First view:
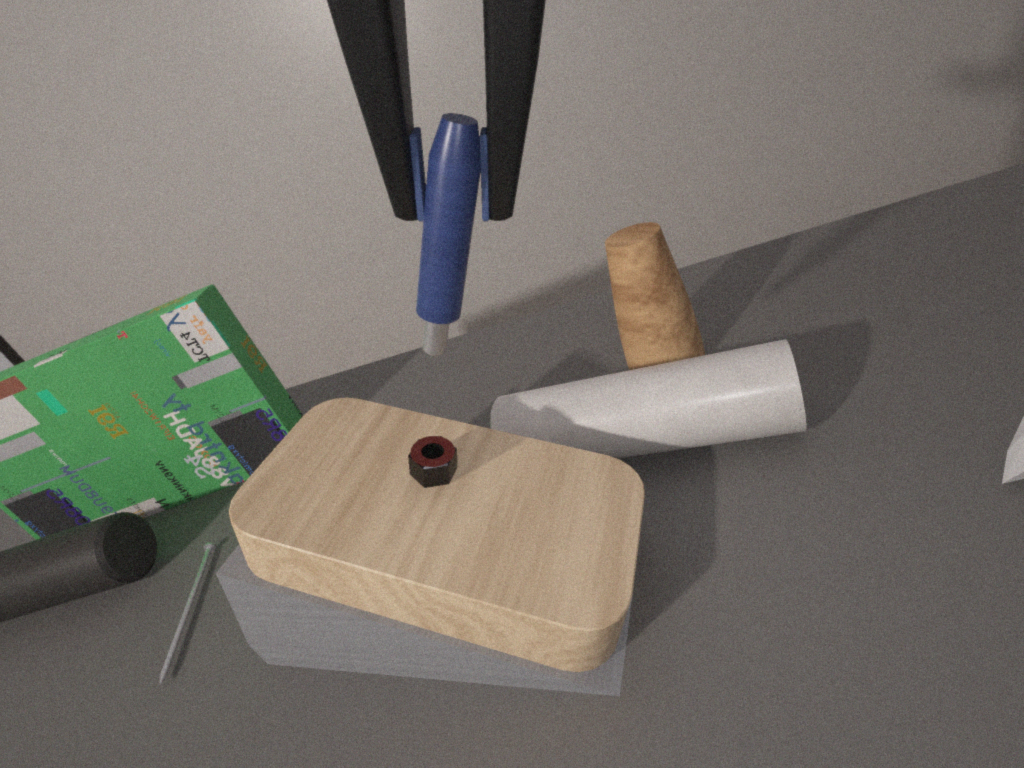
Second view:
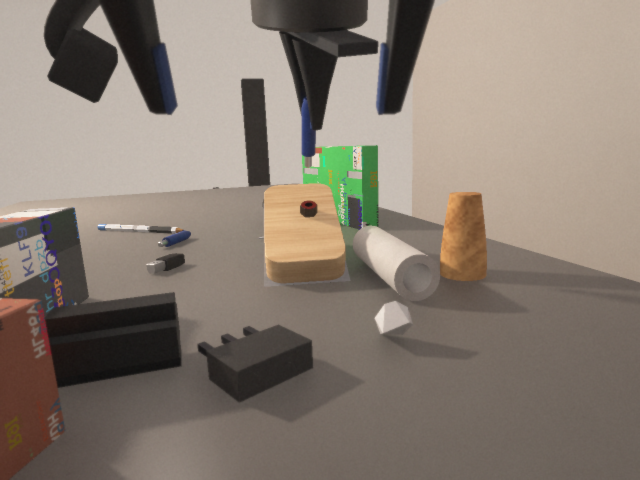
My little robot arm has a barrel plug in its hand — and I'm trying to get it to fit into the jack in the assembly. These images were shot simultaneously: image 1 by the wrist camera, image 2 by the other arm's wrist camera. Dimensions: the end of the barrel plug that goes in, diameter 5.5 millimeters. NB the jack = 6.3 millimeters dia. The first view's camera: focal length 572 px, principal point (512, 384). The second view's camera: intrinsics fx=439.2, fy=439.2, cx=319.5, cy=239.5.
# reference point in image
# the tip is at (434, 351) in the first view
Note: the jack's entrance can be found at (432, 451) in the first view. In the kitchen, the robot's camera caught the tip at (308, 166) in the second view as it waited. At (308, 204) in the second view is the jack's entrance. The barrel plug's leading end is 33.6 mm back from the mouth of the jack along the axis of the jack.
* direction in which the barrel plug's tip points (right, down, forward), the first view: [-0.17, 0.77, 0.62]
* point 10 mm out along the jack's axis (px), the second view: (308, 193)
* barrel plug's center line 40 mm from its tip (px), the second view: (309, 115)
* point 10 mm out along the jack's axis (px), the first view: (431, 423)
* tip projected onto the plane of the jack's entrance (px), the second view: (308, 205)
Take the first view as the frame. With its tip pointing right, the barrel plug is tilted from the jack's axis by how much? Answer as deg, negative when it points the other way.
-7
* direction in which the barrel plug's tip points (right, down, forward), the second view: [-0.03, 0.72, 0.69]
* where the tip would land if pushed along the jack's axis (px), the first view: (438, 453)
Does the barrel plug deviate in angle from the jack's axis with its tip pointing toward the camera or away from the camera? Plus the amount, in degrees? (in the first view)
away, 2 degrees
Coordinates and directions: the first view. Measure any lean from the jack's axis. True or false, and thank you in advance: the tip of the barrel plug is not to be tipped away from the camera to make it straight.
True
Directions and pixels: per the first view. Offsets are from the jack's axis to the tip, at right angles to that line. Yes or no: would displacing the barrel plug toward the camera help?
No
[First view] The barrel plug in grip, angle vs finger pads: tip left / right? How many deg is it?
left, 10 degrees
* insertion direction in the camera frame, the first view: [-0.05, 0.79, 0.61]
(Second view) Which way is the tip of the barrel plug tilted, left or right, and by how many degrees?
Left, 2 degrees
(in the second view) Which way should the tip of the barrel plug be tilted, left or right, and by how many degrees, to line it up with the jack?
Right, 2 degrees
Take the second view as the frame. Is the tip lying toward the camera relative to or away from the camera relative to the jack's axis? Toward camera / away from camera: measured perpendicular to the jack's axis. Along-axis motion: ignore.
toward
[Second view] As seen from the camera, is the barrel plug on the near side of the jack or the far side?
near
